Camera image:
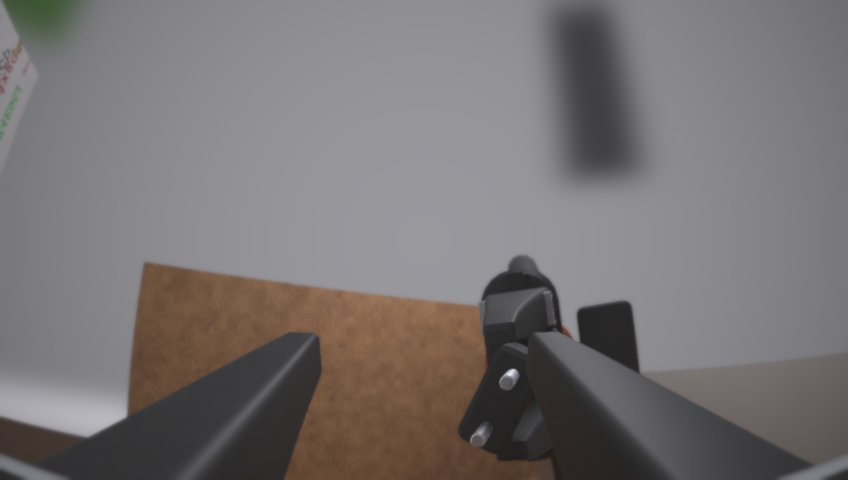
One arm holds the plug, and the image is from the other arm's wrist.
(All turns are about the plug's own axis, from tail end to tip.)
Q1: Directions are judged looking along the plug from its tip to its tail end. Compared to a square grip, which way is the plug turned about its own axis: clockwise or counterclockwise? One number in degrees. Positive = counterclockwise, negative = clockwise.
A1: -32
